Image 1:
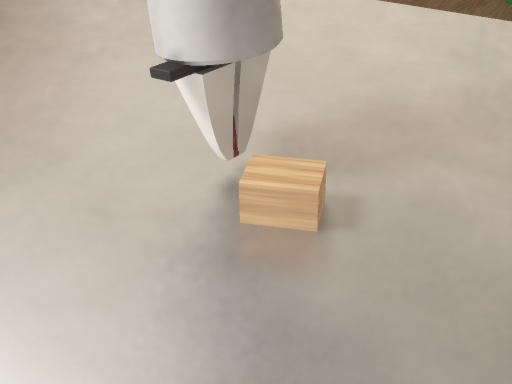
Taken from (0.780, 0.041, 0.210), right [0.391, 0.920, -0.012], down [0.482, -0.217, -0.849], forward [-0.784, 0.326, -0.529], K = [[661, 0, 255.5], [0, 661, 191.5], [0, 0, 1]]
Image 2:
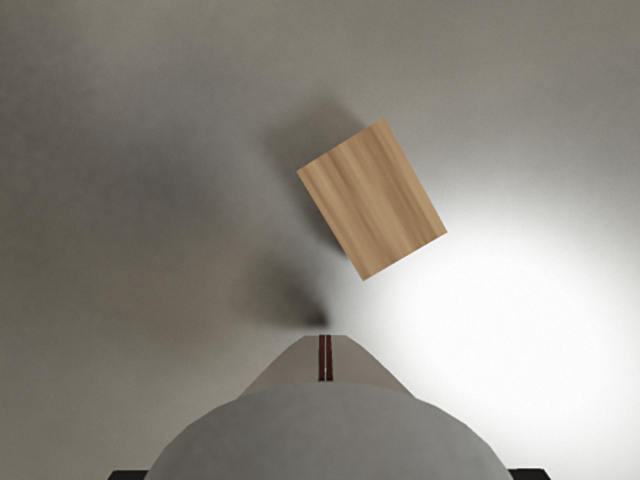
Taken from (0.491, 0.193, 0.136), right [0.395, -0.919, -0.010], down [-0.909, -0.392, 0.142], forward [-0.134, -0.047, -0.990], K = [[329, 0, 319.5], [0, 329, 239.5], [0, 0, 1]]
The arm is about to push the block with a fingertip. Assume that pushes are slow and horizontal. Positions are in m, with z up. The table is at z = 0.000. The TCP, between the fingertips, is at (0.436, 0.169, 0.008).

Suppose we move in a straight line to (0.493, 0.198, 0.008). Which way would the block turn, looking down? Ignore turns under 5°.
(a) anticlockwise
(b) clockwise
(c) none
b

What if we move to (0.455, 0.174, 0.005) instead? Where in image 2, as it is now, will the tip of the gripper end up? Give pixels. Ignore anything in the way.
(332, 291)
